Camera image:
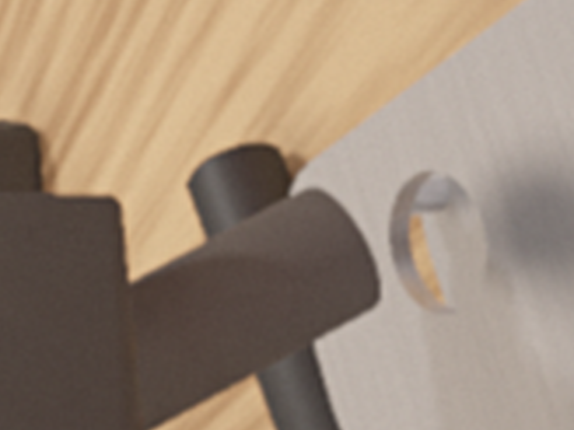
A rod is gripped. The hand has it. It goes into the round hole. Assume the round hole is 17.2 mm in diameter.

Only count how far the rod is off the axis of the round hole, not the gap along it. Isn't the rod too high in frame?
Yes
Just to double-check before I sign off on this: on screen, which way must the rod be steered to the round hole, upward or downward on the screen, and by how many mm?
Downward, 1.2 mm
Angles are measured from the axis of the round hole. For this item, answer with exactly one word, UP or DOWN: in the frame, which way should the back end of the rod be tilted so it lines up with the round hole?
UP
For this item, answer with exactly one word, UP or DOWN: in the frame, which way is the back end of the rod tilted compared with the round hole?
DOWN
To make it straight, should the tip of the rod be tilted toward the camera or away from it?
The tip should be tilted 11.7° away from the camera.
